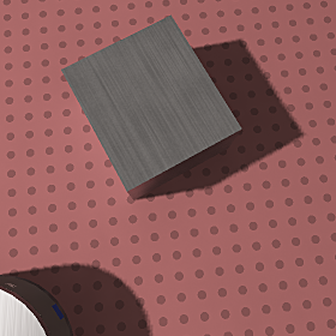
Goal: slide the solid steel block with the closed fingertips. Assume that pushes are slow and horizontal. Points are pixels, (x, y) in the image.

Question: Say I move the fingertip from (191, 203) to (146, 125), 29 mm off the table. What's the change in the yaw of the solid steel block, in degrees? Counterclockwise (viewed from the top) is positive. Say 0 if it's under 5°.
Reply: -7
